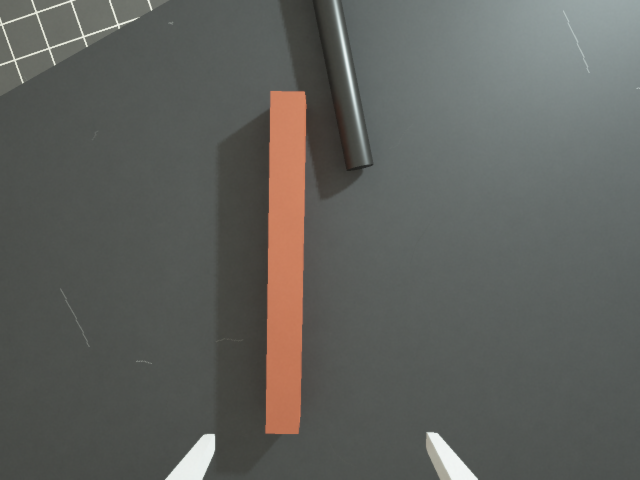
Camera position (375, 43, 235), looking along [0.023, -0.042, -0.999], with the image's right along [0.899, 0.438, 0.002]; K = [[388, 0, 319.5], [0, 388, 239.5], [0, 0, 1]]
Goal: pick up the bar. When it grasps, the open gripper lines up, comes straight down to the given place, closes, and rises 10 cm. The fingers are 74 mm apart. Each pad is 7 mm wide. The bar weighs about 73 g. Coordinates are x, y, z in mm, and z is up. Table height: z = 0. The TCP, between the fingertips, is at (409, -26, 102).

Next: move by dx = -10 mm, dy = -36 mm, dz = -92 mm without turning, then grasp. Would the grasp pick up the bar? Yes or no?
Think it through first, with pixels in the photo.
Open fingertips: (215, 399) and (341, 398)
Their height above the table: 11 mm
Way in: clear.
The fingers overlap it by 13 mm from their tips.
Width at the pads: 18 mm
Once gripped, the pads press on it head-on.
Weight: about 73 g
Center of mass: (286, 263), 80 mm horizontally from the middle of where it's gripped
The pads can hold that.
Answer: Yes

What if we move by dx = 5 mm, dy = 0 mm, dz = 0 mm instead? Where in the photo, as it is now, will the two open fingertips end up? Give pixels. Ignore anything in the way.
(227, 447) and (438, 445)

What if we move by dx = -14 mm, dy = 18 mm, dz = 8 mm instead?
(191, 389) and (417, 388)

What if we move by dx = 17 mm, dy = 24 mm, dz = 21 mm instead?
(281, 435) and (532, 433)
